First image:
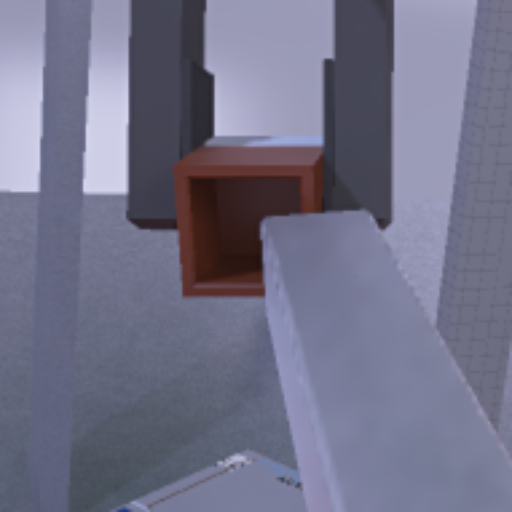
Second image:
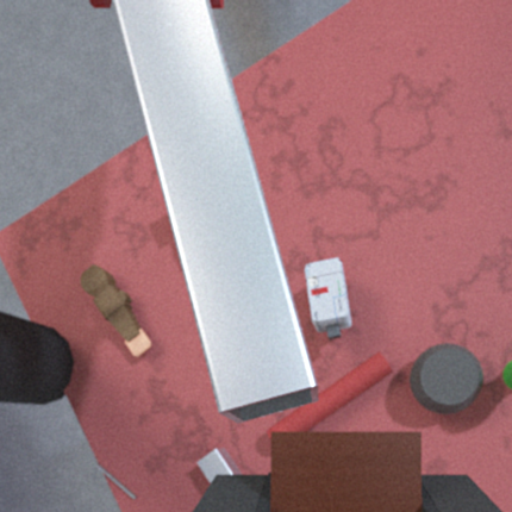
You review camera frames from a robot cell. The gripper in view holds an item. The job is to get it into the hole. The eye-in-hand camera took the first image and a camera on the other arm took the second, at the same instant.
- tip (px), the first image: [319, 264]
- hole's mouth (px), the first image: [246, 232]
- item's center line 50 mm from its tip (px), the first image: [364, 387]
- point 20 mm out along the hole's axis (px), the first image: [221, 263]
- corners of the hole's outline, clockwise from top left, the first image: [187, 178], [299, 178], [304, 284], [195, 284]
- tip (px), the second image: [273, 406]
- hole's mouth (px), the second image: [341, 432]
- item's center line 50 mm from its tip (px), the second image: [217, 196]
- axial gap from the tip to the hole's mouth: 6 mm
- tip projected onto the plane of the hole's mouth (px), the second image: [273, 433]
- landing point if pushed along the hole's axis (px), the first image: [323, 255]

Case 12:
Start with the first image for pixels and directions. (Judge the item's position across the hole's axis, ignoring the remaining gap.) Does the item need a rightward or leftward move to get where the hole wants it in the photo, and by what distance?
Leftward, 14 mm

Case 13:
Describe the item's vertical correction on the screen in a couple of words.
Move it up

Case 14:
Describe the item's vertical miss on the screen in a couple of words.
Too far down

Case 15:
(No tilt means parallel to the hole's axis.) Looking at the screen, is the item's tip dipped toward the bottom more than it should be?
No

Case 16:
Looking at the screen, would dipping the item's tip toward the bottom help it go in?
Yes

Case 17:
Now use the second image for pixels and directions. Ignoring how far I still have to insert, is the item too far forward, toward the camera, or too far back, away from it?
It's too far back.

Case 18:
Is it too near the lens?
No
